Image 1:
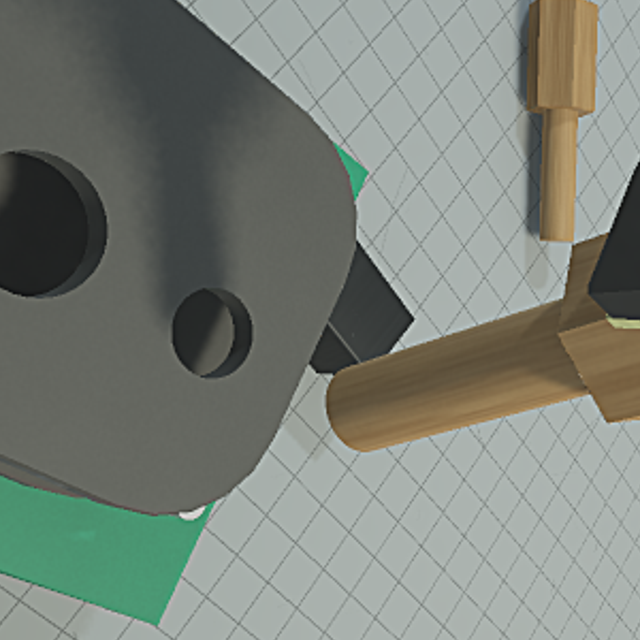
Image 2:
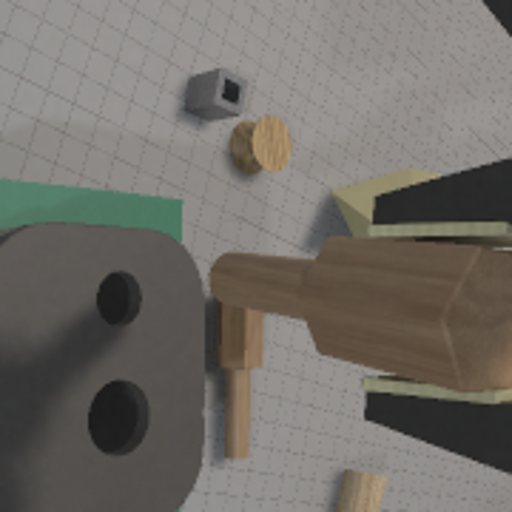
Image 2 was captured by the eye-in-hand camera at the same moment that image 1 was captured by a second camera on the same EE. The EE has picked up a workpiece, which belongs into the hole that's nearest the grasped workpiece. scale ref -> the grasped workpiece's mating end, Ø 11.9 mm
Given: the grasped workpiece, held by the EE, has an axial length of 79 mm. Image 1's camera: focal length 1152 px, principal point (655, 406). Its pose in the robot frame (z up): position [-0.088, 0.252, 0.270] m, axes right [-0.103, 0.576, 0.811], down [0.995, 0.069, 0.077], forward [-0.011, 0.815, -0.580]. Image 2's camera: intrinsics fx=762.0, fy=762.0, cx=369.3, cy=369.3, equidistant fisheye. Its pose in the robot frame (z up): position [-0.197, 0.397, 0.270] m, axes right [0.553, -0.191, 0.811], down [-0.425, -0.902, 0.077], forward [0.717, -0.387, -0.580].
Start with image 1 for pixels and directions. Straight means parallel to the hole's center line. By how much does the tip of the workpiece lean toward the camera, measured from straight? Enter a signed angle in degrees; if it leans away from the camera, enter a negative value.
1.6°
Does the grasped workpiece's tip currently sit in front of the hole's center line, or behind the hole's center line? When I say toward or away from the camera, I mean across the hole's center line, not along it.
behind
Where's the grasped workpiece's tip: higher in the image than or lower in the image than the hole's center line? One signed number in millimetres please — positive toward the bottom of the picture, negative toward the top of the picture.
9
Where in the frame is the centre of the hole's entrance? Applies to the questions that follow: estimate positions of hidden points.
(213, 333)
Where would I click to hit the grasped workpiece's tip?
(360, 409)
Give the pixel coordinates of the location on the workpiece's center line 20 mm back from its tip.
(467, 377)
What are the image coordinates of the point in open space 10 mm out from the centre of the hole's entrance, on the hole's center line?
(253, 336)
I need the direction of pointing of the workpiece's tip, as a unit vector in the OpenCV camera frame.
[-0.82, 0.20, 0.54]
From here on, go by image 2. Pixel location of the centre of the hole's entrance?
(119, 298)
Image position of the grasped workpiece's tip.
(232, 278)
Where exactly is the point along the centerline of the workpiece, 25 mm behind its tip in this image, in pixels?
(292, 287)
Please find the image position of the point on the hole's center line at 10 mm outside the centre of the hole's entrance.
(143, 299)
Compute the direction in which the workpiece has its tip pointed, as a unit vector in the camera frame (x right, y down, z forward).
[-0.62, -0.17, 0.76]
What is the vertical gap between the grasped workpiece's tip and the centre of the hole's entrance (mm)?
33 mm
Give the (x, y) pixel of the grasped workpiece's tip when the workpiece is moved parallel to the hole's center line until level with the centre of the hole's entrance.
(144, 279)
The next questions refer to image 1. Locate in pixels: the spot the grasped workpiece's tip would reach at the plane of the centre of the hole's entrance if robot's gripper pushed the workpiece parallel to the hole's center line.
(218, 392)
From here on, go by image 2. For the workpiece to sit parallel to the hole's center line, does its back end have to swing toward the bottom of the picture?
no
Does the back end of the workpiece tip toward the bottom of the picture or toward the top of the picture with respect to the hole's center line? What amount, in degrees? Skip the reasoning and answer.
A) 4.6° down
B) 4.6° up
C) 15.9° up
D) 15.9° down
A
